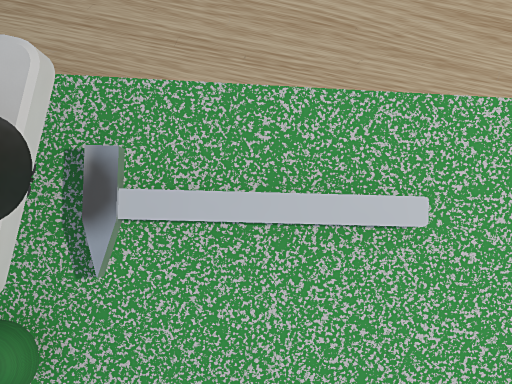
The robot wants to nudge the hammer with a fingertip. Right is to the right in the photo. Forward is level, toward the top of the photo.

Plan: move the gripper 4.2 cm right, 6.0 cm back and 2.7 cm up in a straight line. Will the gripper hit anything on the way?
No
